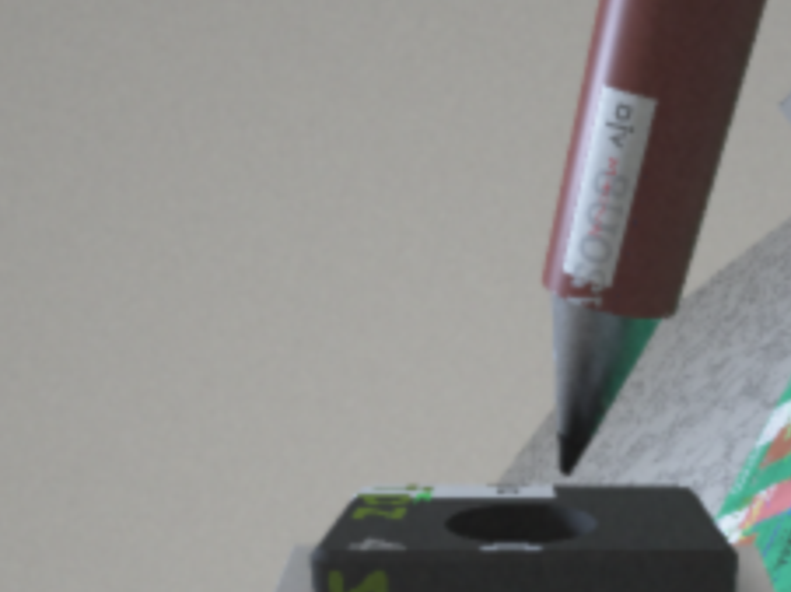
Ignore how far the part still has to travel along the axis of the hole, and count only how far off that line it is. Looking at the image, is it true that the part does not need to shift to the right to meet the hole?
Yes
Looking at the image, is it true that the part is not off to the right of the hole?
No
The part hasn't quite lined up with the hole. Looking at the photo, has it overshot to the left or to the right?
It has overshot to the right.
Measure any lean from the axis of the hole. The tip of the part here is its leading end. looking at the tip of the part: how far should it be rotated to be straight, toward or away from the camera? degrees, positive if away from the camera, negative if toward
-12.3°
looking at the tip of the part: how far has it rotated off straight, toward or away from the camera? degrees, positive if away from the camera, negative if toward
+12.3°
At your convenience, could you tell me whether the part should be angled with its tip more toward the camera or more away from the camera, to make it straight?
Toward
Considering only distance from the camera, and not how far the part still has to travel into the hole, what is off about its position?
It is too far from the camera
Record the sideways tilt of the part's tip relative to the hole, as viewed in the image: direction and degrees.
Left, 11.9°
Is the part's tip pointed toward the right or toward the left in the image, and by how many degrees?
Toward the left, 11.9°
